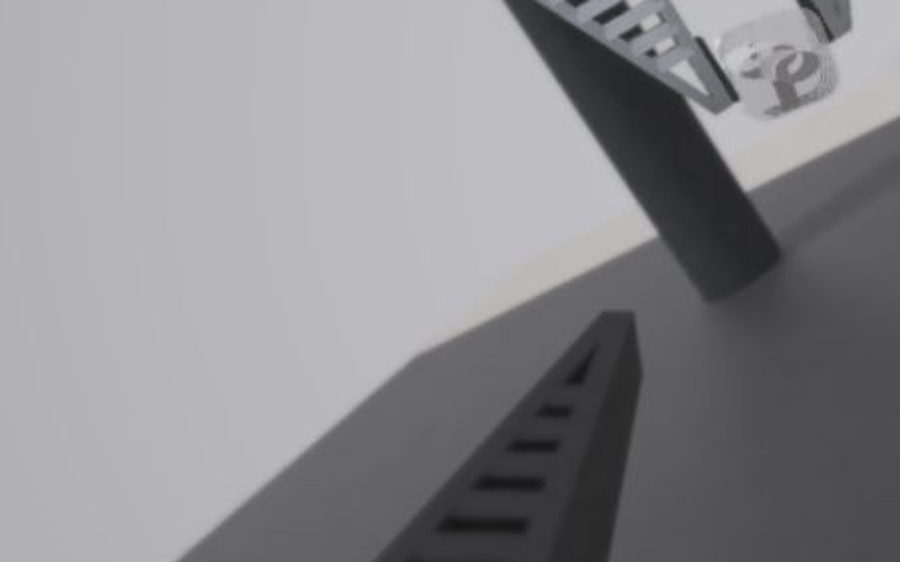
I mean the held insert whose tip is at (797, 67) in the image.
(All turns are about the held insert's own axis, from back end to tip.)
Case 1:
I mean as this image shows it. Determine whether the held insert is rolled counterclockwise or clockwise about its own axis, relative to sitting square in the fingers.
clockwise

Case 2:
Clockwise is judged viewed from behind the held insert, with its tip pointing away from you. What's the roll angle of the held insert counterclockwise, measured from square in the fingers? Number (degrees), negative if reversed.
+10.9

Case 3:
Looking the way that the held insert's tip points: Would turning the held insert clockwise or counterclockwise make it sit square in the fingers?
clockwise
